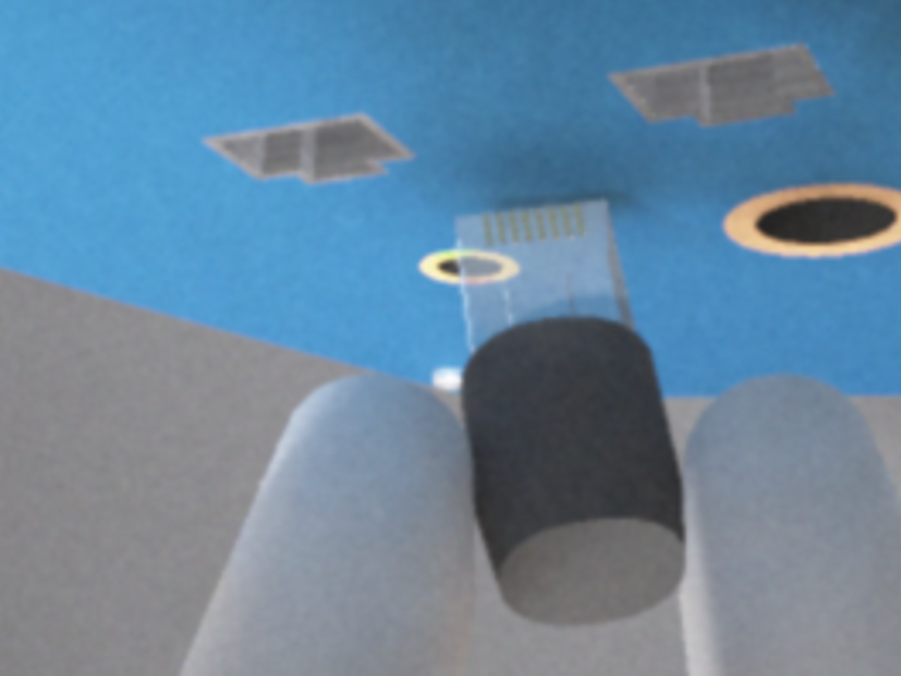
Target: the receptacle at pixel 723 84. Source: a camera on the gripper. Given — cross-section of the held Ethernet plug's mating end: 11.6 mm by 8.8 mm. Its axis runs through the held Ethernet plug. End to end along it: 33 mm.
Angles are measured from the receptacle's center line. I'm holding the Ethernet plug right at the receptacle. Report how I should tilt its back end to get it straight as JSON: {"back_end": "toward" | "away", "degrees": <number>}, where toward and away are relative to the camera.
{"back_end": "away", "degrees": 29}

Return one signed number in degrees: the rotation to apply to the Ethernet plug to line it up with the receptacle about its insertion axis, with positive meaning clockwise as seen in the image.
-21

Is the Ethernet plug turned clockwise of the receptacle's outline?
Yes.

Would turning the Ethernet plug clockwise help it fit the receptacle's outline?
No.

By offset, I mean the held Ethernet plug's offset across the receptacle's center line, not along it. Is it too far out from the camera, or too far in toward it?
Too far out from the camera, 19.8 mm.

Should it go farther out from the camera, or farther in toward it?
Farther in toward the camera, 19.8 mm.

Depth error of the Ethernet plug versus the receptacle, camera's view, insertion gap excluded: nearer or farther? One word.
farther

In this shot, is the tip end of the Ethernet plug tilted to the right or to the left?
It's tilted to the left.

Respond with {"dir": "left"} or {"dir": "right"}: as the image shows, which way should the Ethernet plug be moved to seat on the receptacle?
{"dir": "right"}
